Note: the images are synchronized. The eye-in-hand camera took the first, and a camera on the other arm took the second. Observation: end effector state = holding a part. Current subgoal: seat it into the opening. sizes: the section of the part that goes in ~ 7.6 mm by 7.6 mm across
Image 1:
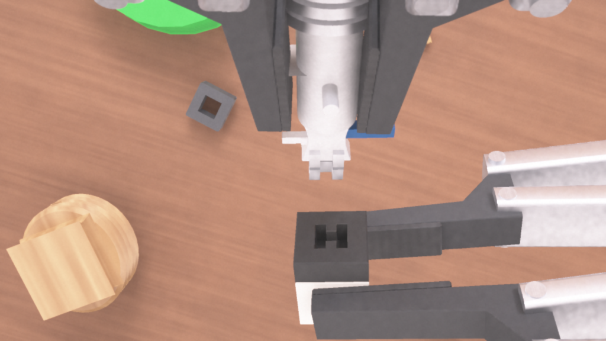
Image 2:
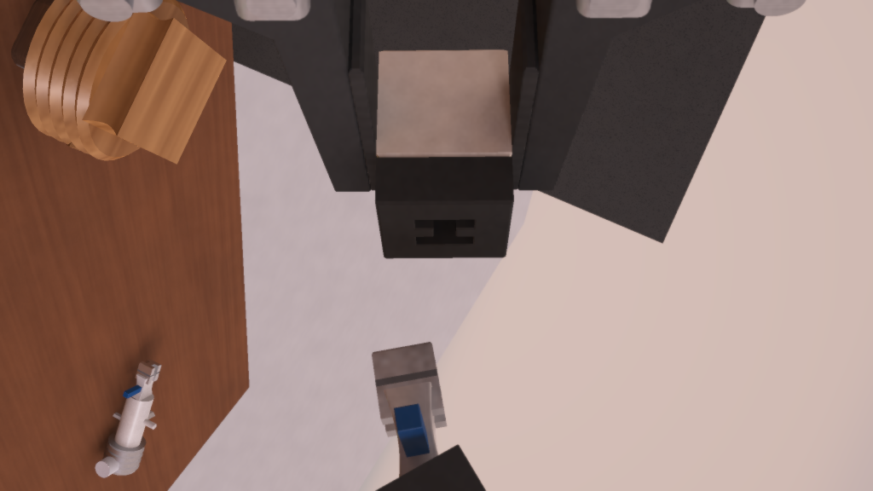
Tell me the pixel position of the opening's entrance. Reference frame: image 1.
(331, 235)

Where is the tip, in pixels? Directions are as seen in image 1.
(325, 167)

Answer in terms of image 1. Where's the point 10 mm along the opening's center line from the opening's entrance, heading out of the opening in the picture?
(329, 205)

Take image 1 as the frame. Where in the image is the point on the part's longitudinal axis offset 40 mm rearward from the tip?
(329, 26)

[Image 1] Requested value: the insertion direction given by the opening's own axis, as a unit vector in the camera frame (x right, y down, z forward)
[0.07, 0.76, 0.65]

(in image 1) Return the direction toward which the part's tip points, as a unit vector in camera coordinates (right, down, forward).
[0.00, 0.64, 0.77]

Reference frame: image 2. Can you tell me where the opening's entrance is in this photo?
(444, 233)

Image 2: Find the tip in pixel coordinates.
(404, 357)

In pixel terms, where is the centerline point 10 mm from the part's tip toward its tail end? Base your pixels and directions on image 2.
(416, 432)

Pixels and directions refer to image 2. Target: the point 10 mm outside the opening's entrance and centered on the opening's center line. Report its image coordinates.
(445, 302)

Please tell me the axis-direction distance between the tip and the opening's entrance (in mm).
17.2 mm

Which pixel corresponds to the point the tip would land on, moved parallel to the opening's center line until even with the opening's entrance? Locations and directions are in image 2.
(406, 235)

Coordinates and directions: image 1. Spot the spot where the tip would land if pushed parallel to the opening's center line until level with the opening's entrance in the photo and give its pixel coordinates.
(328, 220)

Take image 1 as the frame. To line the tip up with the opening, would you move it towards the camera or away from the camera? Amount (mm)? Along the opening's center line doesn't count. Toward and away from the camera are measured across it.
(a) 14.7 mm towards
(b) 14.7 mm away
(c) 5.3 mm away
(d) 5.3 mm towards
d

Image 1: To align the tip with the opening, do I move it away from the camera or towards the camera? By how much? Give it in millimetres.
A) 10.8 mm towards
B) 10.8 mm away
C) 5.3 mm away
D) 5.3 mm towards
D

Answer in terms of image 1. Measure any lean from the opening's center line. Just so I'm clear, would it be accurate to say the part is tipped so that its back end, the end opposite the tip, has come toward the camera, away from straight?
Yes

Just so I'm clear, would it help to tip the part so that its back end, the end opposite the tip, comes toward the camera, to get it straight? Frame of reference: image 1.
No

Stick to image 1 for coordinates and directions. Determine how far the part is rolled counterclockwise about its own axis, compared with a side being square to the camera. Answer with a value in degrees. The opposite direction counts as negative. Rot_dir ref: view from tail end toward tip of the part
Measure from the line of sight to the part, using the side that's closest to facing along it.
3

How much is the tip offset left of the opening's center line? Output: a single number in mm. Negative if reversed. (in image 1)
0.4

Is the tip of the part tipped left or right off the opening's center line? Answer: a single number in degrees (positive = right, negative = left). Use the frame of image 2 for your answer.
-9

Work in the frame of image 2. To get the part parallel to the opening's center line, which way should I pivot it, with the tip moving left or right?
Right

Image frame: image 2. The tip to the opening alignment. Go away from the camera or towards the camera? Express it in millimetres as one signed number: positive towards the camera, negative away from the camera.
0.8

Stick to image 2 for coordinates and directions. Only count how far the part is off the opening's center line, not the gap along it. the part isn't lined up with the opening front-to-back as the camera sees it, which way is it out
back, away from the camera
